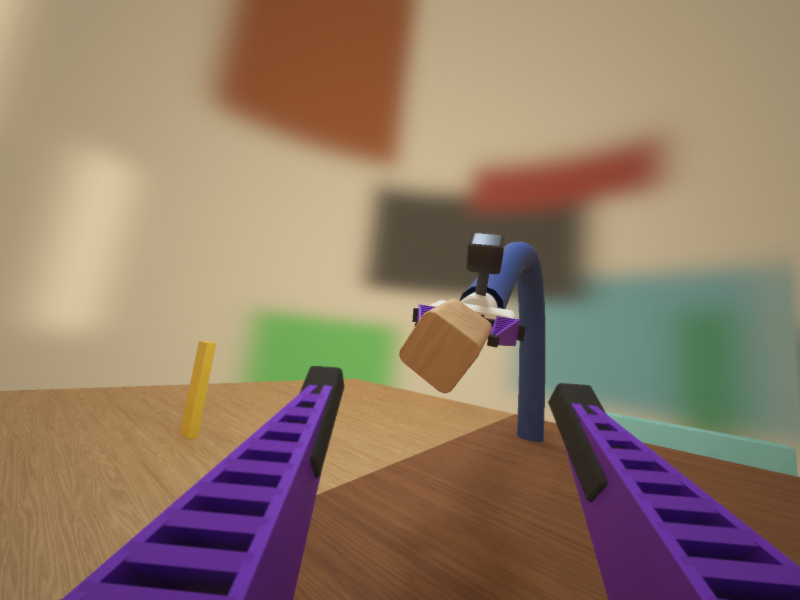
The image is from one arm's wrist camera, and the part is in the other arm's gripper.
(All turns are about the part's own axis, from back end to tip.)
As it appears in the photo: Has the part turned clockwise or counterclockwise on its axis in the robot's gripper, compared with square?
clockwise
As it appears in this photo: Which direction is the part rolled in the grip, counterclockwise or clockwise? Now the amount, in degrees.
clockwise, 28 degrees
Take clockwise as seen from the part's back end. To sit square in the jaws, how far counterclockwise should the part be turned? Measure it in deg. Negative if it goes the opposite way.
-28
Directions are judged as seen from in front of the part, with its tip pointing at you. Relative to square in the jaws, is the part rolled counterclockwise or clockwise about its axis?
clockwise
